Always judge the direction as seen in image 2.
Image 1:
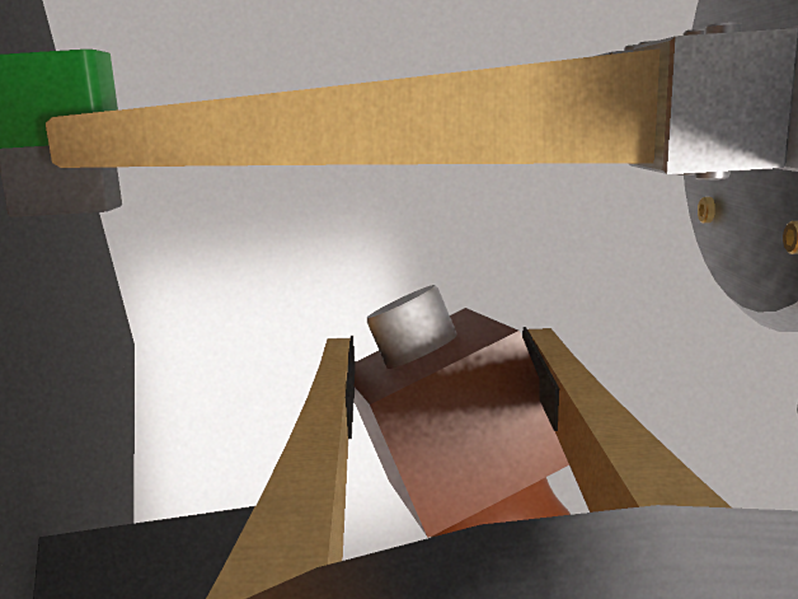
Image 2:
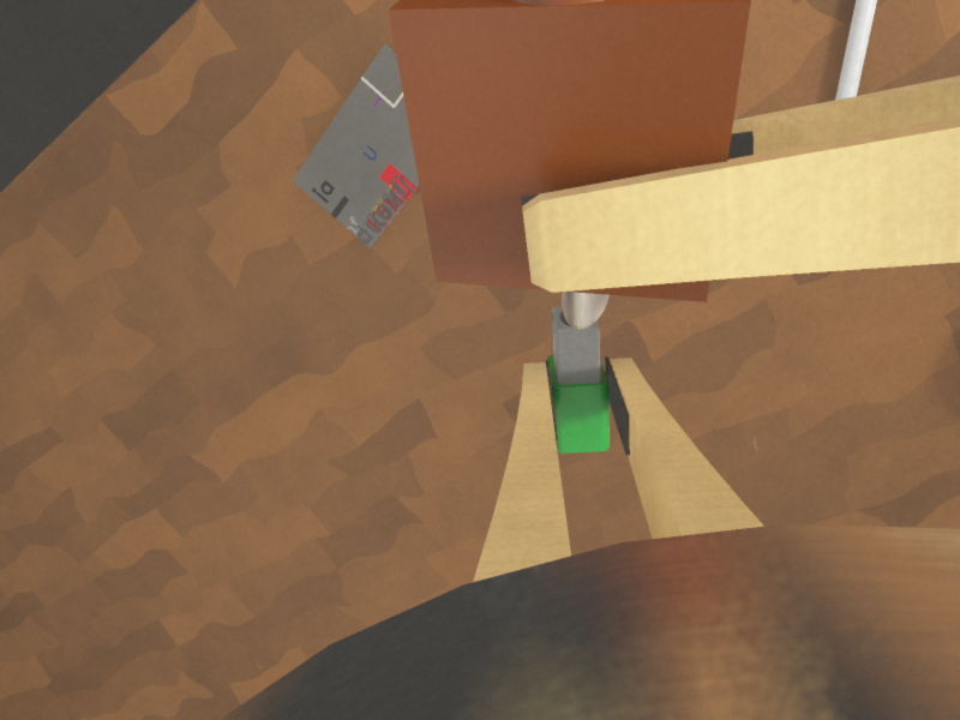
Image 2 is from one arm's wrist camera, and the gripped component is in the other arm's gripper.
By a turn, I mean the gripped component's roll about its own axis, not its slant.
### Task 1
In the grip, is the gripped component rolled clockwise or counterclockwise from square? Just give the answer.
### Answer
clockwise
